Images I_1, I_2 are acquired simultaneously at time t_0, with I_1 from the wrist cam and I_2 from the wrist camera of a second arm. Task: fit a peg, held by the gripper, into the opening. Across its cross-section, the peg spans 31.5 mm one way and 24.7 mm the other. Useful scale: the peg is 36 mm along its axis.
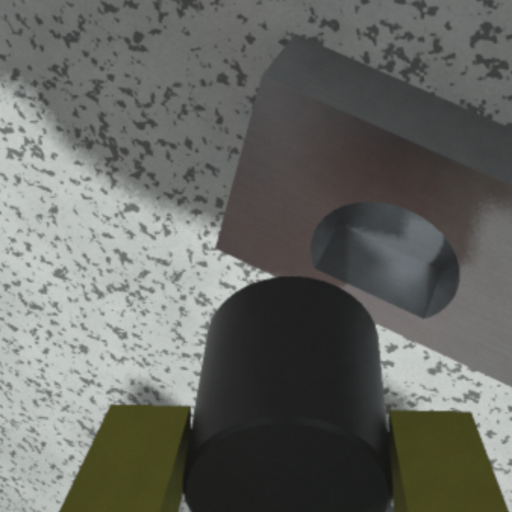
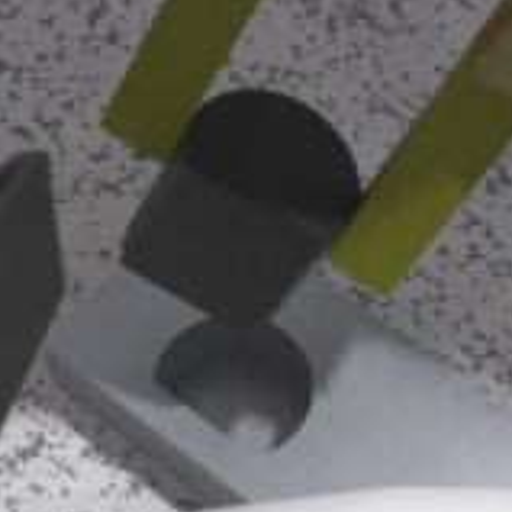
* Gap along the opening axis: 33 mm
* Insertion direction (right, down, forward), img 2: [-0.04, 0.48, 0.88]
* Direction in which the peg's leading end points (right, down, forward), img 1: [0.04, -0.57, 0.82]
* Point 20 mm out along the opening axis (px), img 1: (354, 328)
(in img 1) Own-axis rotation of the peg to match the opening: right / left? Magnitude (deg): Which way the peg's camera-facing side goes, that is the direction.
17° right
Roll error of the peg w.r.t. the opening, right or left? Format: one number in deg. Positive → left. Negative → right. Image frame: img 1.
17
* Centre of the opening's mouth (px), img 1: (383, 265)
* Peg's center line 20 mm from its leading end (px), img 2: (241, 213)
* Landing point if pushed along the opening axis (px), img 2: (206, 350)
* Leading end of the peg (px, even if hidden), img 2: (203, 267)
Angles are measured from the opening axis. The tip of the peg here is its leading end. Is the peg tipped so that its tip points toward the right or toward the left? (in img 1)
Its tip points toward the left.
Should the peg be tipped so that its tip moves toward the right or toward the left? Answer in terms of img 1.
Its tip should move toward the right.
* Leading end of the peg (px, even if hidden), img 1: (292, 344)
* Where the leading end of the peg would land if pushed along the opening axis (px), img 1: (346, 238)
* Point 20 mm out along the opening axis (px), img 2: (232, 338)
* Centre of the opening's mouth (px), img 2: (233, 385)
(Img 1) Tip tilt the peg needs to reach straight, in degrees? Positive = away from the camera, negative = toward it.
-13°
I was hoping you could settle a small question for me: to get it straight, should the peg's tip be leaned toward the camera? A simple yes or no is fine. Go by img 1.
Yes
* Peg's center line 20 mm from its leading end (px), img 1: (289, 420)
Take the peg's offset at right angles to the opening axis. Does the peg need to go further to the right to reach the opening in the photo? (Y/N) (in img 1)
Y
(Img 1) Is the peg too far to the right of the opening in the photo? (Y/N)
N
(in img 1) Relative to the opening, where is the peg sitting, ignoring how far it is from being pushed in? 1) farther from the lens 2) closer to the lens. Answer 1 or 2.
2
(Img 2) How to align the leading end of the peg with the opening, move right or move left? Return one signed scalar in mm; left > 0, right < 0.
-5
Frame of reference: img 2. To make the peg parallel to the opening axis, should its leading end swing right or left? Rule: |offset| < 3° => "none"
Right
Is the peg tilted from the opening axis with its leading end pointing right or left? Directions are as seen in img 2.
Left
